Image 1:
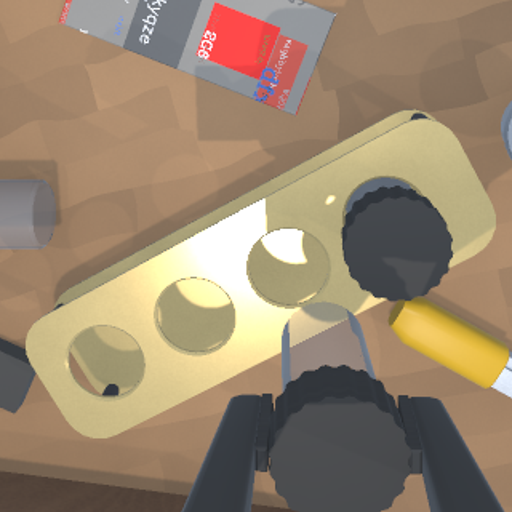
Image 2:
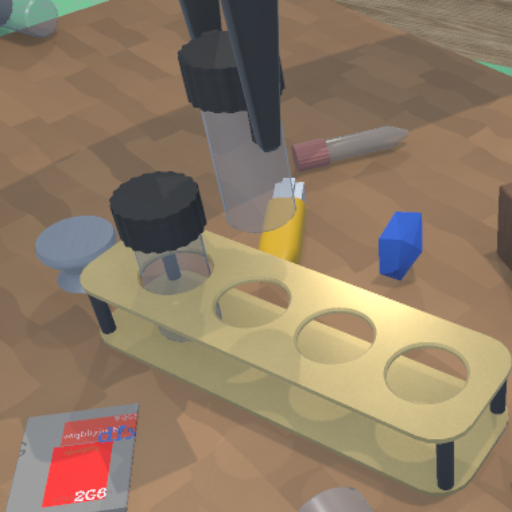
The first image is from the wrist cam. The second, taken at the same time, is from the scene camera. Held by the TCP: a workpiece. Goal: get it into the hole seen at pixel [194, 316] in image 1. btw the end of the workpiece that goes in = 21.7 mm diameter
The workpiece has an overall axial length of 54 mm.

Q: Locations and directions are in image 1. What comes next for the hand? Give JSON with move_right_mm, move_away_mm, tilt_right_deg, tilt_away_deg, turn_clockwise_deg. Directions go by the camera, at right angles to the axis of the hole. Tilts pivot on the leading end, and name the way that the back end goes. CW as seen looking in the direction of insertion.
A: {"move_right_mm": -36.6, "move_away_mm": 11.5, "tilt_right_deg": -3, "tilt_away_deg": 1, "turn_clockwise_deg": 0}
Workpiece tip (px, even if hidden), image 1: [322, 339]
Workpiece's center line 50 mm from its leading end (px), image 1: [338, 450]
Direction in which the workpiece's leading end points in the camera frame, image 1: [0.01, -0.16, 0.99]
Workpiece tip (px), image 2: [262, 215]
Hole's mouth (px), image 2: [335, 334]
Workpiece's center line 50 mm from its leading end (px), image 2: [230, 61]
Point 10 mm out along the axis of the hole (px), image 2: [331, 310]
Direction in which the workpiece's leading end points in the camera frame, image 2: [0.05, 0.76, 0.65]
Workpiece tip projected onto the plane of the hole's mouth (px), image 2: [272, 272]
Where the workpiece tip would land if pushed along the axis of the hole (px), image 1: [321, 305]
